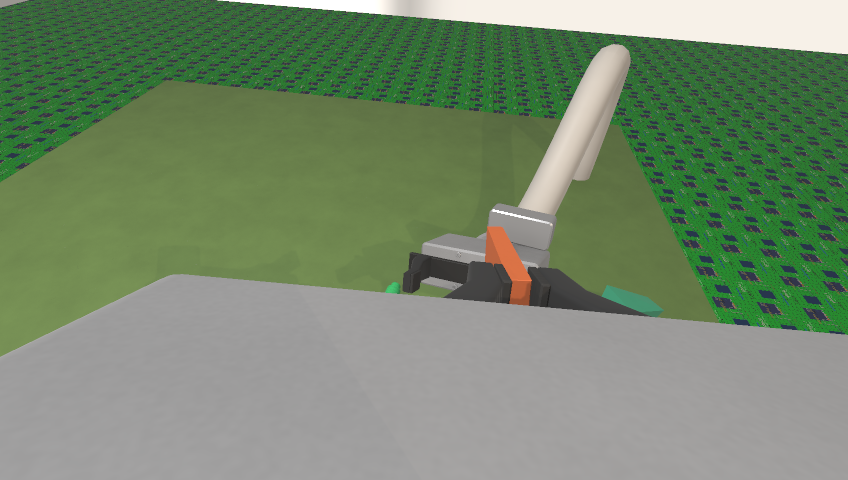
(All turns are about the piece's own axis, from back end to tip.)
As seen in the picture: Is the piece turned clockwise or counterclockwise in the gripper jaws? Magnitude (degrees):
Counterclockwise, 3.8°
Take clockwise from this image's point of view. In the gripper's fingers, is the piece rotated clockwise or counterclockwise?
Counterclockwise
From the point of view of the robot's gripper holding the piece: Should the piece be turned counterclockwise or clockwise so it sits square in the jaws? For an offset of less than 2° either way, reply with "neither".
Clockwise
